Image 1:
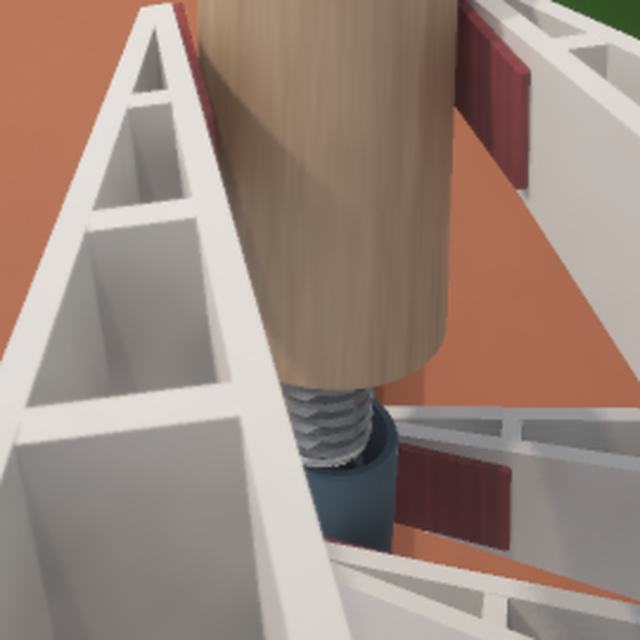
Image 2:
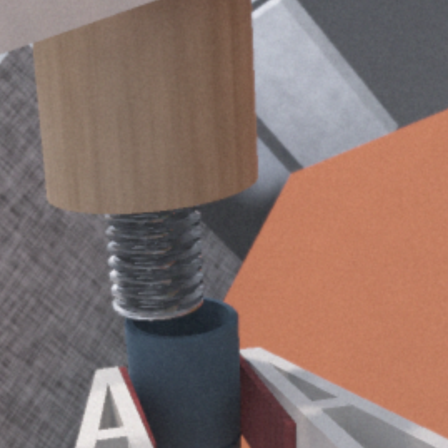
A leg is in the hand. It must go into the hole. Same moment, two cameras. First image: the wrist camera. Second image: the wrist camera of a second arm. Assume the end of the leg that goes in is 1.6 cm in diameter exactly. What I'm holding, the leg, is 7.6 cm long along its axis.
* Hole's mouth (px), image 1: (328, 425)
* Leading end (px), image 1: (313, 426)
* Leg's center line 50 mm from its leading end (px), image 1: (322, 106)
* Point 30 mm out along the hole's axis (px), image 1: (334, 246)
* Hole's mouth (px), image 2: (180, 316)
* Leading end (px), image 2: (158, 303)
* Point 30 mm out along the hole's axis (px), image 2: (170, 138)
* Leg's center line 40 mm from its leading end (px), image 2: (141, 57)
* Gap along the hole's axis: 2 mm
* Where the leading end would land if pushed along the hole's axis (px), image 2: (158, 315)
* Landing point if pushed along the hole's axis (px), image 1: (313, 439)
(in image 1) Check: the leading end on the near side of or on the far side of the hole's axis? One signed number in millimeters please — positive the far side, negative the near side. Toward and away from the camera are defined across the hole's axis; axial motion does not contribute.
-3
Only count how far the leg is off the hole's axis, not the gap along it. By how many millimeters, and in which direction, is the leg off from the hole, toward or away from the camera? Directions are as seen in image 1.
3 mm toward the camera
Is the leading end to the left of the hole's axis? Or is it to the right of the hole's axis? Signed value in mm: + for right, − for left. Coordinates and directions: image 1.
-2
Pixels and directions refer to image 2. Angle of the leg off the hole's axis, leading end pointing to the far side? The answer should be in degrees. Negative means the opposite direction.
0
